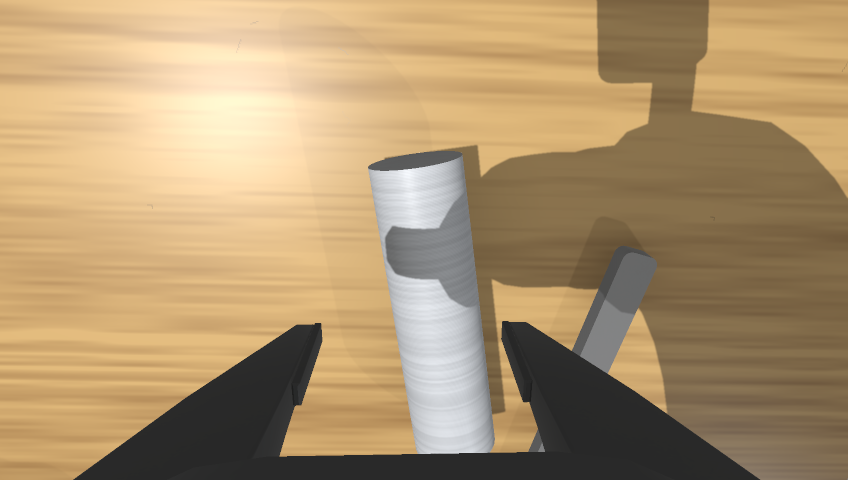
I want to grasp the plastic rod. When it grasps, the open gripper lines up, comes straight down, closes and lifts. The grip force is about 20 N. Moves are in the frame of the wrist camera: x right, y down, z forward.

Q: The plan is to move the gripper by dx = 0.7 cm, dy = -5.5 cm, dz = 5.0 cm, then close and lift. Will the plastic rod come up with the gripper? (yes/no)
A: no
